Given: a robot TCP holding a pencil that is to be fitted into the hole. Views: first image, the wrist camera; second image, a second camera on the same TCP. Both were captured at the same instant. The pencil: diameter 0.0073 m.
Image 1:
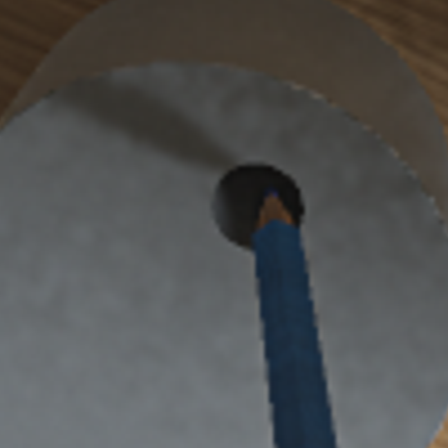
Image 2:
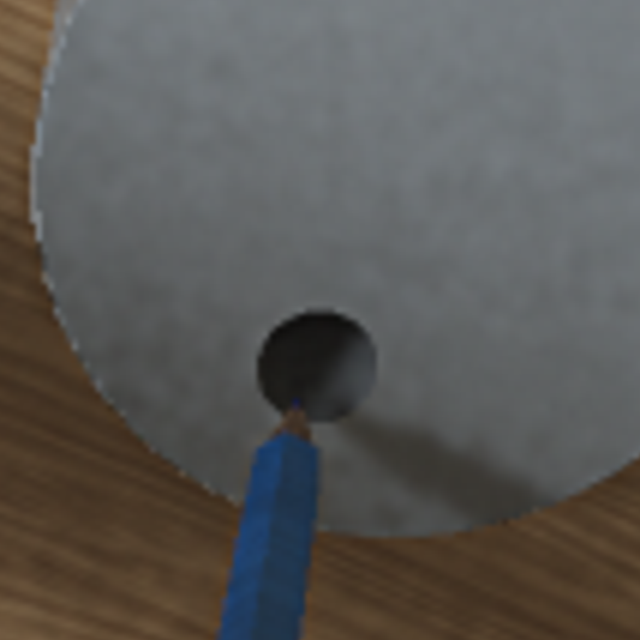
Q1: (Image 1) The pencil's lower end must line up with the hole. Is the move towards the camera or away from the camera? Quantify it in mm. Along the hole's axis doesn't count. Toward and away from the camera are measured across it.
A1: 3.7 mm away
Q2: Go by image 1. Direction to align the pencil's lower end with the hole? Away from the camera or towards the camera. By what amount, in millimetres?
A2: 3.7 mm away
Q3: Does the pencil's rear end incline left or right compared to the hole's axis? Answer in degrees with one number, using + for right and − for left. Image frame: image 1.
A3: 8
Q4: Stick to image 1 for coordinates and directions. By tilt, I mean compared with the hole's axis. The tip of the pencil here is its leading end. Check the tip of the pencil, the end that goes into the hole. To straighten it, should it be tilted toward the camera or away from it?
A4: Away from it
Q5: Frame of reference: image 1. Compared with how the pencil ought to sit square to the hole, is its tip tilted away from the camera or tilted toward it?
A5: Toward it
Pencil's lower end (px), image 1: [270, 189]
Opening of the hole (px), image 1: [257, 207]
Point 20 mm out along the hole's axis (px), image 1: [245, 264]
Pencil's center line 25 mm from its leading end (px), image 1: [281, 270]
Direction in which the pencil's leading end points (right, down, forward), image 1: [-0.11, -0.56, 0.82]
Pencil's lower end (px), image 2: [298, 402]
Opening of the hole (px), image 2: [317, 368]
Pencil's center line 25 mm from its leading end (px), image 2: [283, 495]
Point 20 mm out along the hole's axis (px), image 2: [331, 449]
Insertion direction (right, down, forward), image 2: [0.01, -0.52, 0.86]
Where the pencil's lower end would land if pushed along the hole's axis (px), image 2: [297, 396]
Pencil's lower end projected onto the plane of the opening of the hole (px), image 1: [271, 185]
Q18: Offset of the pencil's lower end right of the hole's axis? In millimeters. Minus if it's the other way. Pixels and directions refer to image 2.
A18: -2.7
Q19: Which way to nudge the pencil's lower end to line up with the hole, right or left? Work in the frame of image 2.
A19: Right
